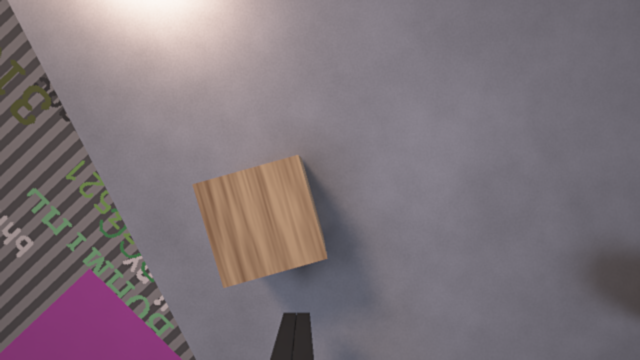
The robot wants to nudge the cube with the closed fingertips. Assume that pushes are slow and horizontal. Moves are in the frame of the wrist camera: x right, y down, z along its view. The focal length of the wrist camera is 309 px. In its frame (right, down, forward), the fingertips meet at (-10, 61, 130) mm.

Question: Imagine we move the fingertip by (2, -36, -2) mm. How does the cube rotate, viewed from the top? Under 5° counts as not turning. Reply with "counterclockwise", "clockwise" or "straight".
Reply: counterclockwise
